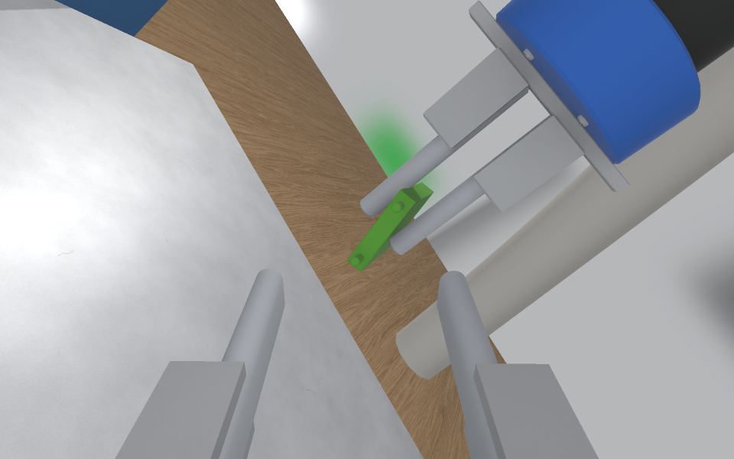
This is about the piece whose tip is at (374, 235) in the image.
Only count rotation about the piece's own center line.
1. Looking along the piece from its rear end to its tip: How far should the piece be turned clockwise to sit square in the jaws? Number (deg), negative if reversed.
-13.4
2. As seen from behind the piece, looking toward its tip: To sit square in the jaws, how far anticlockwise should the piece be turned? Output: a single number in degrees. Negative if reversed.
13.4
